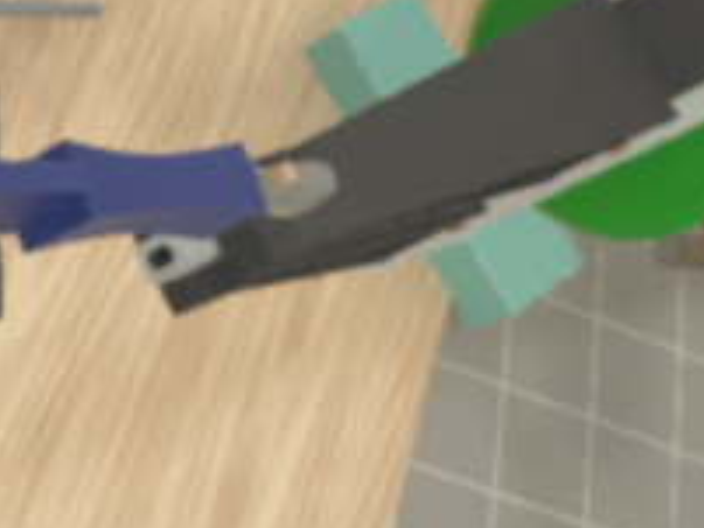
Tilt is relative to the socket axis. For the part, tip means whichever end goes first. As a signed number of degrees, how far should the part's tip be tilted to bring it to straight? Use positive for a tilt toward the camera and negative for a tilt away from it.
+12°

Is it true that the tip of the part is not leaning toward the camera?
Yes

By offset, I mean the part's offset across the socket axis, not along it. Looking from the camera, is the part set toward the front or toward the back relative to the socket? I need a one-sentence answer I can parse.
It is set toward the front.

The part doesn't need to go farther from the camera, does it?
Yes, it does.

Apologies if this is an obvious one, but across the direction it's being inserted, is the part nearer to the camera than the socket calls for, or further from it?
nearer

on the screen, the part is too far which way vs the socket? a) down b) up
b

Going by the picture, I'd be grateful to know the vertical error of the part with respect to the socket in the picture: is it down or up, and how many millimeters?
Up, 1.0 mm

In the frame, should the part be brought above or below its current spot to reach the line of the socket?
Below

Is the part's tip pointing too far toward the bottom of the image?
Yes

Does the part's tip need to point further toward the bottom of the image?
No

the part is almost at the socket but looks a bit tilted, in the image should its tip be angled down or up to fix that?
its tip should be angled up.
